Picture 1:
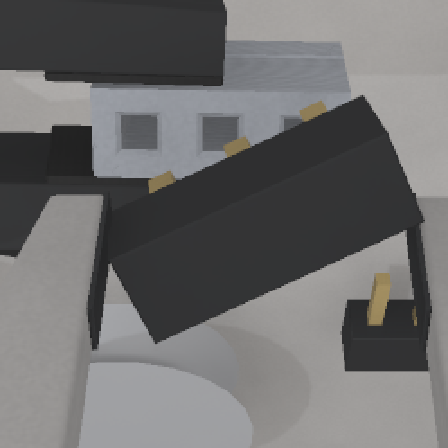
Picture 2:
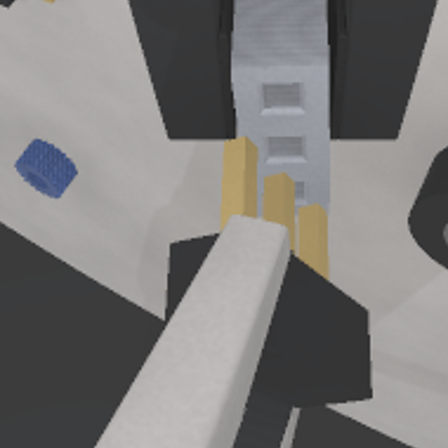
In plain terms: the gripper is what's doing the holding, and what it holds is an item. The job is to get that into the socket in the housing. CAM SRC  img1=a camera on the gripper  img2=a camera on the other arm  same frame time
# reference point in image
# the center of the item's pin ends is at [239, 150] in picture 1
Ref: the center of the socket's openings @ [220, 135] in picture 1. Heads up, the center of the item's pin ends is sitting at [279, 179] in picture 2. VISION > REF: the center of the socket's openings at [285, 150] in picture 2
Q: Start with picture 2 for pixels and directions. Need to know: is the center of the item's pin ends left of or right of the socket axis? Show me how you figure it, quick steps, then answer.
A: Leading end at [279, 179], socket at [285, 150]
Gap along the axis ≈ 3.6 mm
Pushed straight in, it lands at [279, 161]
Its miss has a component of 5.5 px left
Scale that way ≈ 6.38 px/mm
Offset = 5.5 / 6.38 = 0.9 mm
Final answer: Left

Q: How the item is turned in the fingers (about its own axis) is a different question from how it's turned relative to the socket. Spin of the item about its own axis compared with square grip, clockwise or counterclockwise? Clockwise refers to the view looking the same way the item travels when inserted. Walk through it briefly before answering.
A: Across its leading end, its midline runs from [269, 182] to [289, 177]
Square in the fingers, that would run from [267, 180] to [290, 179]
So it's rolled about 24° counterclockwise
Final answer: Counterclockwise

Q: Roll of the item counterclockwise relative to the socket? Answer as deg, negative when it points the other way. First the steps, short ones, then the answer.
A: Across its leading end, its midline runs from [269, 182] to [289, 177]
Matched to the socket, that would run from [267, 179] to [291, 179]
So it's rolled about 25° counterclockwise
Final answer: 25

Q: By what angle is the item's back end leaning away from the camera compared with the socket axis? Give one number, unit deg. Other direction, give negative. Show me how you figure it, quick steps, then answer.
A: If it were straight, the item would be seen about 54° from end-on
It's seen about 62° from end-on
Its back end leans 62 - 54 = 8° away from the camera, so its leading end points toward the camera
Final answer: 8

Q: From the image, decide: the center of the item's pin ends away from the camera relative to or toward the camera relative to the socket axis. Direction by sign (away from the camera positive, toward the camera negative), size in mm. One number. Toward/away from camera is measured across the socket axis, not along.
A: 2.9

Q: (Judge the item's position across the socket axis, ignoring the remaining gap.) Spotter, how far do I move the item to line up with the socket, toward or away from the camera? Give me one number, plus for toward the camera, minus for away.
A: +2.9 mm
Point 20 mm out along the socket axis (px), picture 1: [215, 186]
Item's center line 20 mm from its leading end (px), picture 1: [256, 204]
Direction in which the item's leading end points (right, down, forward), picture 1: [-0.13, -0.42, 0.90]
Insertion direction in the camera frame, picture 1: [0.00, -0.42, 0.91]
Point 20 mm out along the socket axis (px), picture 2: [284, 261]
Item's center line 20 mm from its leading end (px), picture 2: [279, 300]
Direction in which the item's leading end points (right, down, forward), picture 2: [0.00, -0.79, 0.61]
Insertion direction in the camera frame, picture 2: [0.00, -0.71, 0.71]
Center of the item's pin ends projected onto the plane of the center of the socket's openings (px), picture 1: [240, 142]
